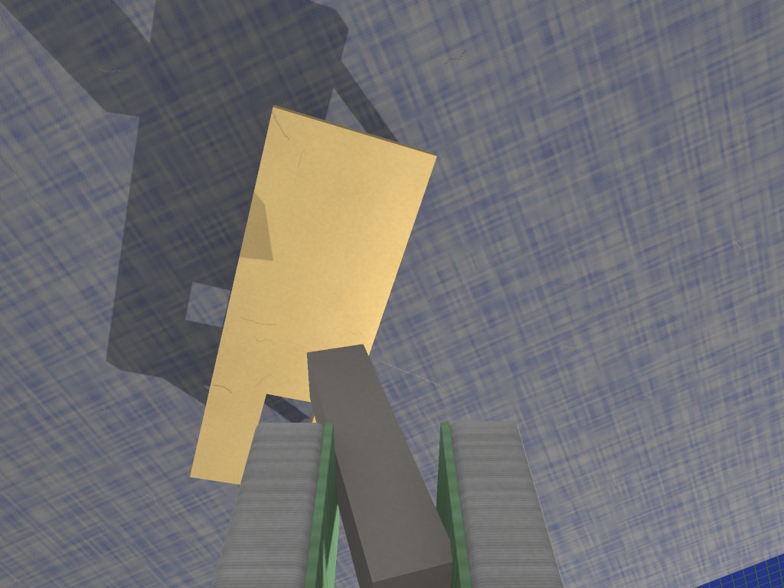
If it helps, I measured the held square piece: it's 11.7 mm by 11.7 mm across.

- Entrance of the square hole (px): [286, 419]
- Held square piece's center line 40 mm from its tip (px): [389, 526]
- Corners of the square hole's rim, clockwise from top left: [266, 393], [318, 403], [305, 444], [255, 435]
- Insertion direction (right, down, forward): [-0.11, -0.43, 0.90]
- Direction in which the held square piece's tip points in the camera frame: [-0.28, -0.47, 0.84]
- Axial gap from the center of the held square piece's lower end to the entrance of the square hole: 20.8 mm
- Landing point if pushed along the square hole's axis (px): [333, 323]
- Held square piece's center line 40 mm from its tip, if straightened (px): [344, 521]

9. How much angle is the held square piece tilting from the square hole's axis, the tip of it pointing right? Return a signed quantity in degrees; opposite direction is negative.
-10

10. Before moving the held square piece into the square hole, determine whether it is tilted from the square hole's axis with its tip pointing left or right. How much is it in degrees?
Left, 10 degrees

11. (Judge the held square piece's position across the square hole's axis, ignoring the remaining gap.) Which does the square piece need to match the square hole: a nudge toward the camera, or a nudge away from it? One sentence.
It needs a nudge away from the camera.

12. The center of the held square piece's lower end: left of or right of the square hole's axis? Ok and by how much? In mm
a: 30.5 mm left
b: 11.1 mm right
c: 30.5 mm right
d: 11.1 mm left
b

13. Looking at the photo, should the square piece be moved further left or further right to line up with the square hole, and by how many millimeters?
Further left, 11.1 mm

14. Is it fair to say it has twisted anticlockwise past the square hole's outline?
Yes

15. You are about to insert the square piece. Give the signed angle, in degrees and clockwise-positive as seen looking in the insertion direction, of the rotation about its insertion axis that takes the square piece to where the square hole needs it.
+18°

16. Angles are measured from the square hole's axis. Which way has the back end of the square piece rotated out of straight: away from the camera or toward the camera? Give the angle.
Away from the camera, 3°

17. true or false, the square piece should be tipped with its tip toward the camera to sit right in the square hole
false

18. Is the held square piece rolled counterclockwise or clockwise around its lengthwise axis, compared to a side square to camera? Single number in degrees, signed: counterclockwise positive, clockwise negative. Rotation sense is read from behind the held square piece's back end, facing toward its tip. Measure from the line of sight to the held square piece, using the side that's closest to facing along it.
-13
